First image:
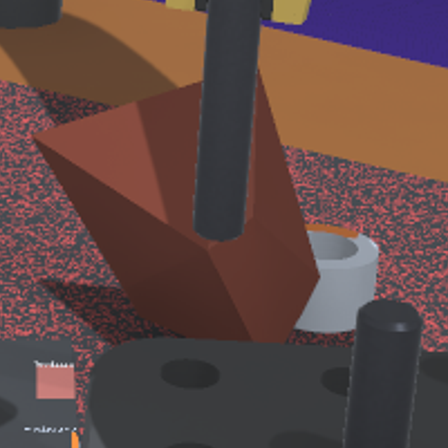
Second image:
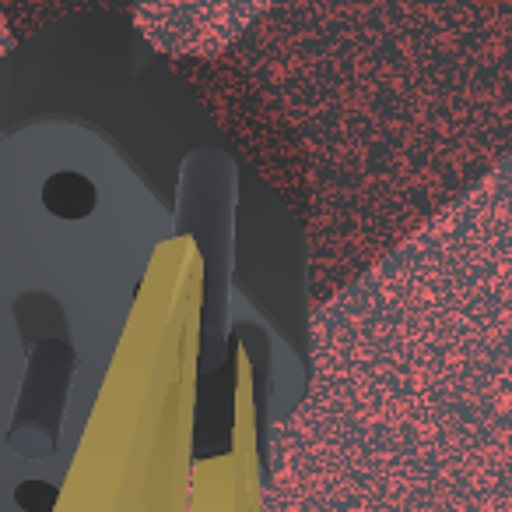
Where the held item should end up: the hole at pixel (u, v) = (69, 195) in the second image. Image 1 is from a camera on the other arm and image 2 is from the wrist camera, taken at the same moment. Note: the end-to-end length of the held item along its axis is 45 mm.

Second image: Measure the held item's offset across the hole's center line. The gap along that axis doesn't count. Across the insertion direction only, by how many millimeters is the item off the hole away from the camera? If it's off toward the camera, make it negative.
-16.0 mm

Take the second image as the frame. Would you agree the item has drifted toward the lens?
Yes
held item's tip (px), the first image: [217, 232]
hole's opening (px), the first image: [190, 373]
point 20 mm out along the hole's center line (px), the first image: [199, 246]
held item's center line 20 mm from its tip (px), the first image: [226, 113]
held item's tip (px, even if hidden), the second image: [209, 169]
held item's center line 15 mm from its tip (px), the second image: [204, 222]
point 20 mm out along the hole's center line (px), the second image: [50, 263]
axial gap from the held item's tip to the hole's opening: 11.6 mm
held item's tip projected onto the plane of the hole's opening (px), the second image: [212, 132]
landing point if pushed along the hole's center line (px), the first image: [212, 299]
